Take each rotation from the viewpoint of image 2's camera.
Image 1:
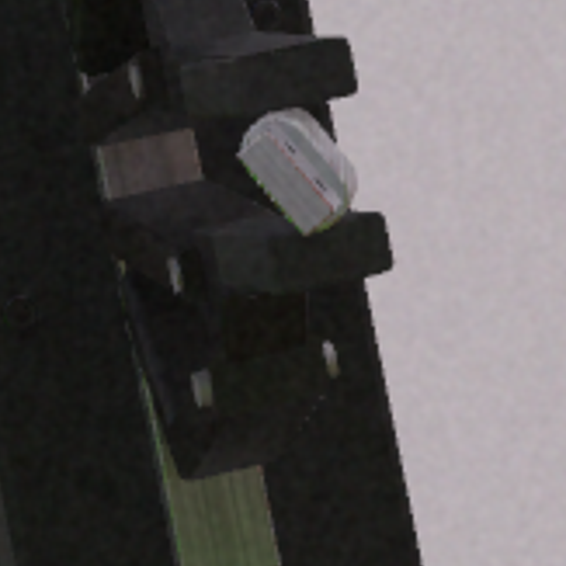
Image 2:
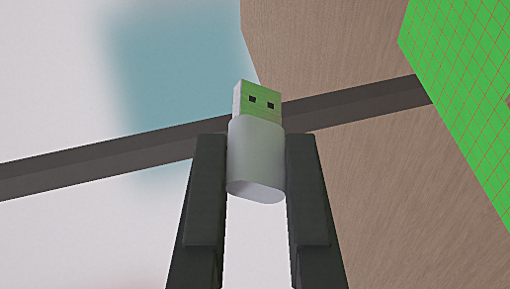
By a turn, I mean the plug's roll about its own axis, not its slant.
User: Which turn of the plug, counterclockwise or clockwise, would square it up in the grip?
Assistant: counterclockwise
